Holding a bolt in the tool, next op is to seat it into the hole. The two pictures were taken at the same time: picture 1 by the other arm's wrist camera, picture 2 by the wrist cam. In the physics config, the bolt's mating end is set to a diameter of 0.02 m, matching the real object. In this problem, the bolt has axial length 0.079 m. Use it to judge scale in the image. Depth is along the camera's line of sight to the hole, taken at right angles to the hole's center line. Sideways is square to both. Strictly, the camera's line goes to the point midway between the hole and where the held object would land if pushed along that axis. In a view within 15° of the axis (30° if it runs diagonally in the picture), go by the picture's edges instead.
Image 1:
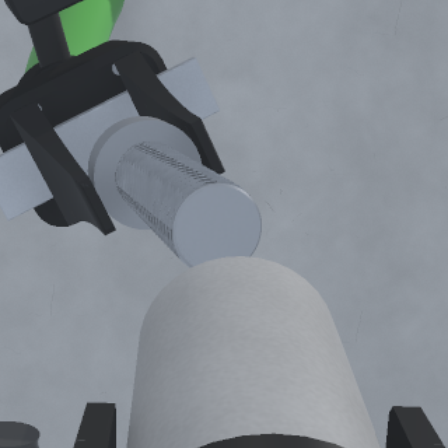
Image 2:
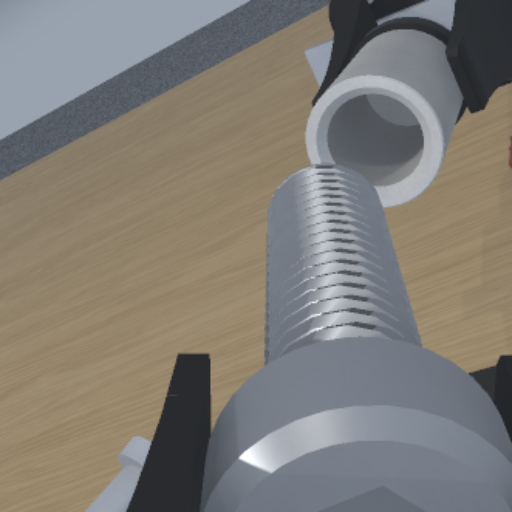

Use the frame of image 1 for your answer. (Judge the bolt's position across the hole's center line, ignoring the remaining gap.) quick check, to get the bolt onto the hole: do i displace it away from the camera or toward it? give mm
away from the camera, 2.7 mm

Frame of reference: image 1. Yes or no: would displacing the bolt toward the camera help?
No

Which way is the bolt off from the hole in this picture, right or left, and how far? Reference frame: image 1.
Left, 1.0 mm

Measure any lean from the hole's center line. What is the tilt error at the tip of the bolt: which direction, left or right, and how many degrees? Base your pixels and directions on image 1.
Right, 15.5°

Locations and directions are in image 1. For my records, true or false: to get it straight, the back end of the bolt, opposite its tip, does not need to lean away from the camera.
True

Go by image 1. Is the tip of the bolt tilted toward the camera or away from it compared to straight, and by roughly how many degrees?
Toward the camera, 4.2°

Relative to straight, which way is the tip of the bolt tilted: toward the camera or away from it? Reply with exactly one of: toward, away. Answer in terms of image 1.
toward
